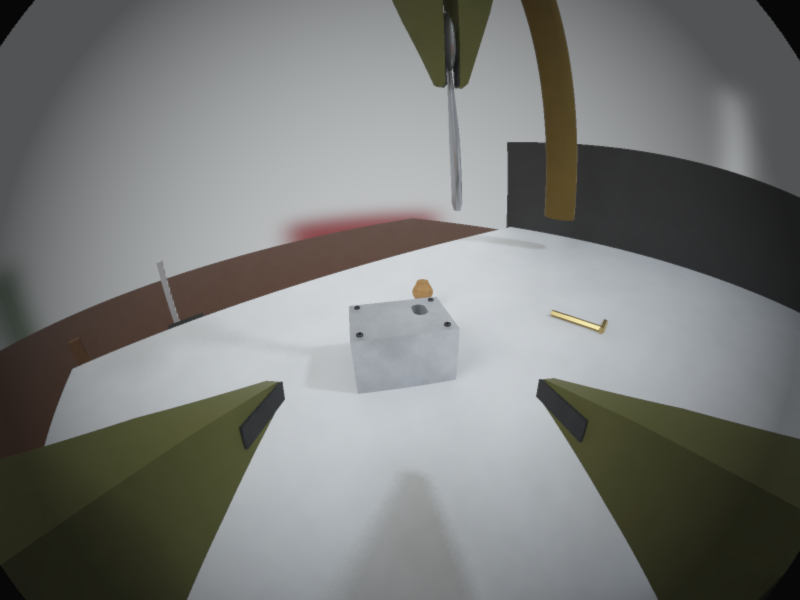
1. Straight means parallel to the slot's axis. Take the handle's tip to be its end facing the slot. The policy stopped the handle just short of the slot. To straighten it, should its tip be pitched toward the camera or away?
Its tip should be pitched away from the camera.
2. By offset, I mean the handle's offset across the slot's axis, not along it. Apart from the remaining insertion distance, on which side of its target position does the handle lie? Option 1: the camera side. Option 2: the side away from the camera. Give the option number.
1
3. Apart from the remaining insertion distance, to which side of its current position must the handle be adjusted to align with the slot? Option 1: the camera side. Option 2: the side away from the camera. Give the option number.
2
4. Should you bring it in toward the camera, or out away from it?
Out away from it
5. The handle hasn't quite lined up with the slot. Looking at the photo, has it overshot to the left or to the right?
It has overshot to the right.
